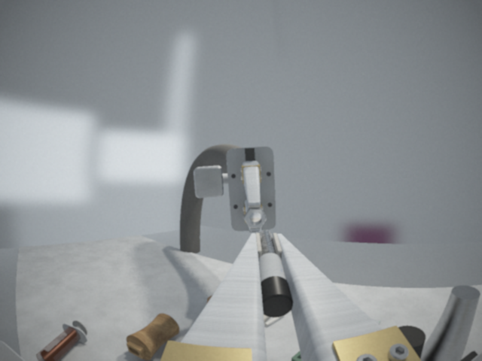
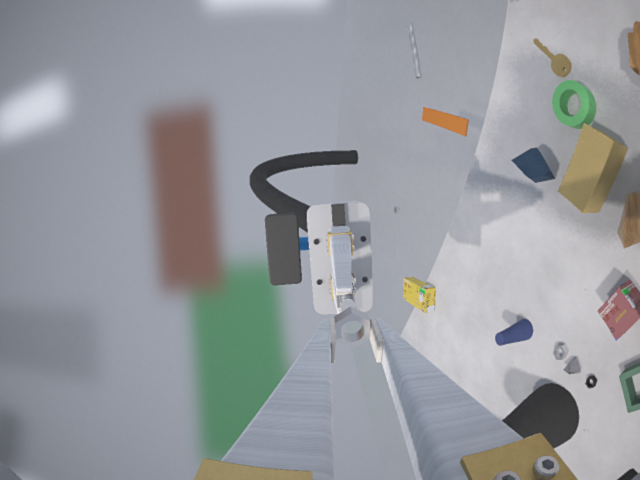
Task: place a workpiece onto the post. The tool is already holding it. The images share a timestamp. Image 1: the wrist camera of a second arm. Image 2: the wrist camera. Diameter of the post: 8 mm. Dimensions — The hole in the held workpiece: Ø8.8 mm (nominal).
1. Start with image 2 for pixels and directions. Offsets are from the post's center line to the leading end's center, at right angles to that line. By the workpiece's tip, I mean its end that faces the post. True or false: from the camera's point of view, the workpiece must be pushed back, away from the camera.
True
